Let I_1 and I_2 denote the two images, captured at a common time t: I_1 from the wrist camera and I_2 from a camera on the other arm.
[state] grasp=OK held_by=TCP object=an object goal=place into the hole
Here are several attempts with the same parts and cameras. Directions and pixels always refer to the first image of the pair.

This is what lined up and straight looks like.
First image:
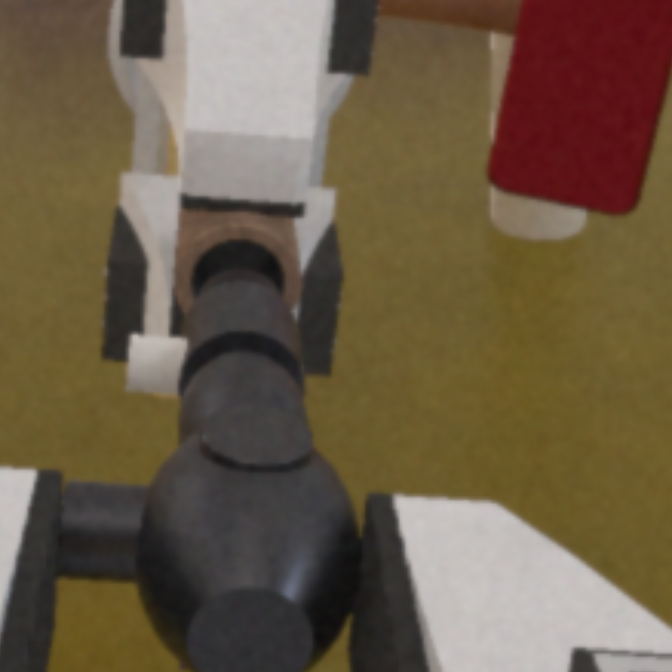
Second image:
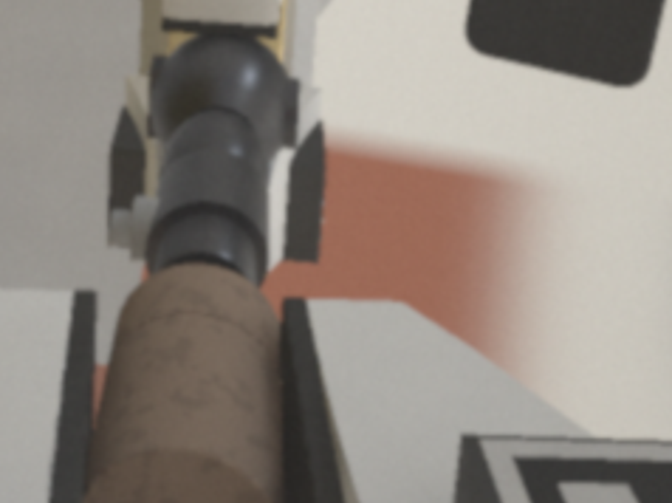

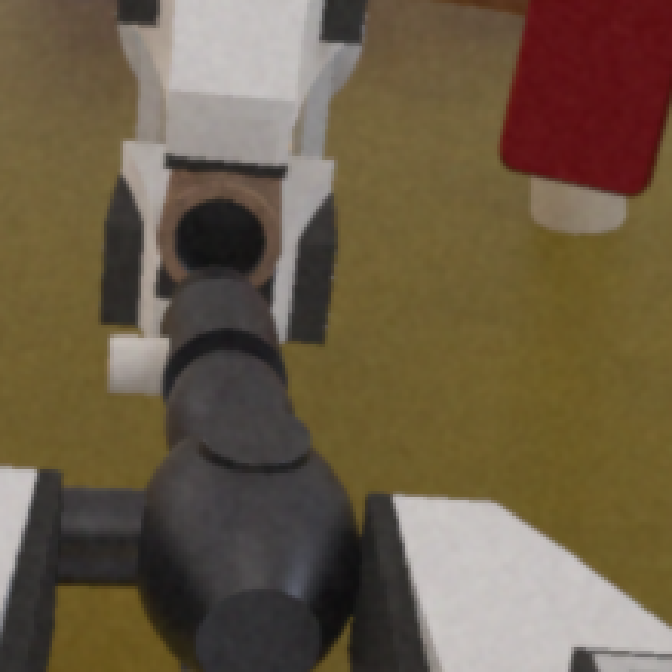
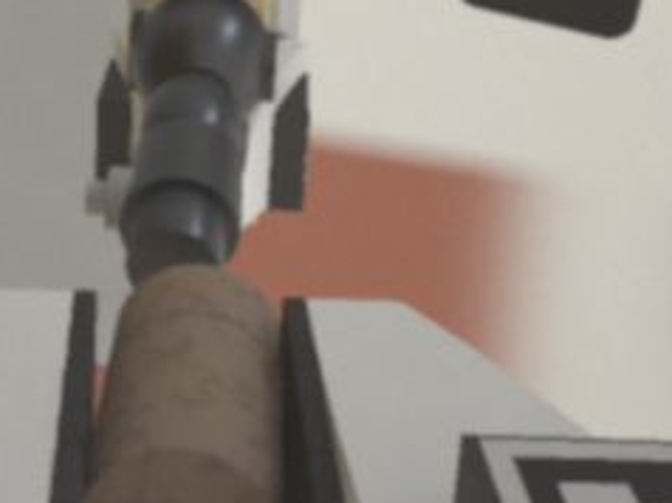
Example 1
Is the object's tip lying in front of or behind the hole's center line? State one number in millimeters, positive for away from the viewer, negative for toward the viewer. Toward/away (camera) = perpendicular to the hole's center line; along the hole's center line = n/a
3

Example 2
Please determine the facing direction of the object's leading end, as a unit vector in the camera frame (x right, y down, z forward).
[-0.07, -0.28, 0.96]

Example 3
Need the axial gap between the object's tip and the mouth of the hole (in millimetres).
10 mm

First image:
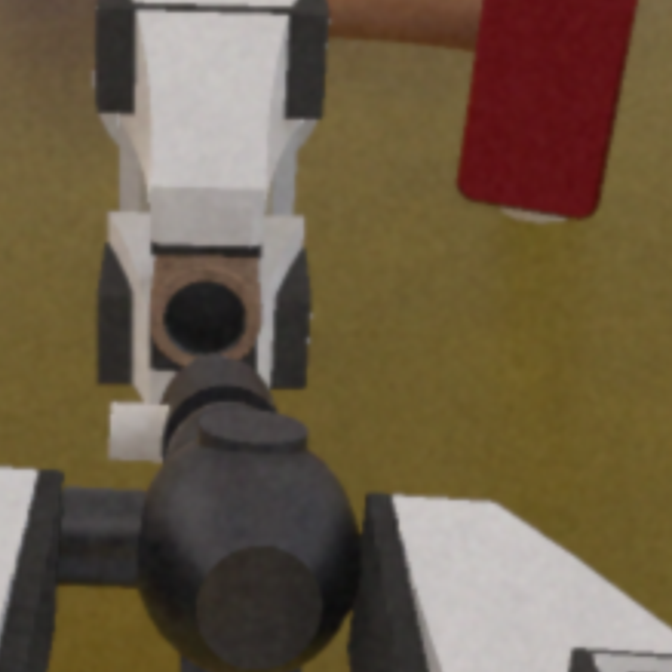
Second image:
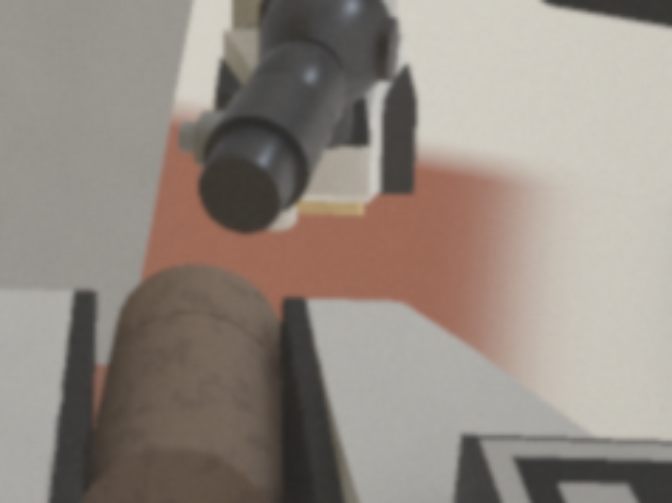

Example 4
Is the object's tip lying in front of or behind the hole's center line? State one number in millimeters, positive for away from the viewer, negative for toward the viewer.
-3

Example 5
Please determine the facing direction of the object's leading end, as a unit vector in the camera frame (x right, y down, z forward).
[-0.07, -0.04, 1.00]

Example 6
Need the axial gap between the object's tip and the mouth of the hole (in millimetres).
24 mm
